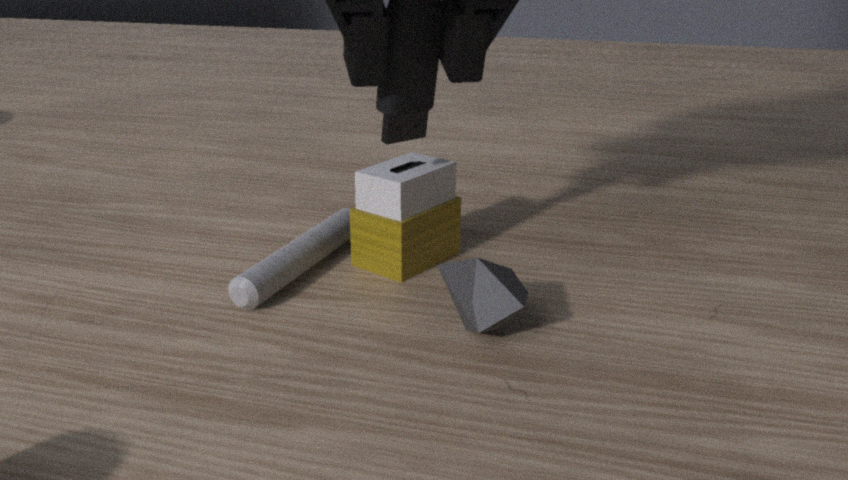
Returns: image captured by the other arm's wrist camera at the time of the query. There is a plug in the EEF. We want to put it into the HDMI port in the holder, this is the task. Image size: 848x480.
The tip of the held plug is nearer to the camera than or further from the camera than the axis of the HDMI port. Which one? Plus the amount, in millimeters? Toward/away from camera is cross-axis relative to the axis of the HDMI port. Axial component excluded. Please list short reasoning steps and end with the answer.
Tip at [401, 138], HDMI port at [406, 166]
Gap along the axis ≈ 10.8 mm
Pushed straight in, it lands at [401, 174]
Its miss has a component of 8.2 px nearer to the camera
Scale that way ≈ 0.99 px/mm
Offset = 8.2 / 0.99 = 8.3 mm
Answer: 8.3 mm nearer

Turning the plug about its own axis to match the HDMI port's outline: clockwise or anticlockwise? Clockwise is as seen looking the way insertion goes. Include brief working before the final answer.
Across its tip, its midline runs from [381, 142] to [420, 134]
Matched to the HDMI port, that would run from [385, 144] to [416, 133]
So it's rolled about 14° clockwise
Answer: anticlockwise

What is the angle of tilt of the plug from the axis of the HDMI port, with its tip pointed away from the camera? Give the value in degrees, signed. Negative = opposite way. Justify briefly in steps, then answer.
Tip at [401, 138]
30 mm back along its center line: [412, 34]
If it were straight, that would be at [401, 31]
The difference has a component of 1.8 px nearer to the camera
At about 0.48 px/mm, that's 1.8 / 0.48 = 3.8 mm
Its rear end leans asin(3.8 / 30) = 7° that way, so its tip points further from the camera
Answer: 7

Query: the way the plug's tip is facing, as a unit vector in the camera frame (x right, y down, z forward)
[-0.10, 0.87, 0.48]

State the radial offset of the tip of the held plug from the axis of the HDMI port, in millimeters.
8.4
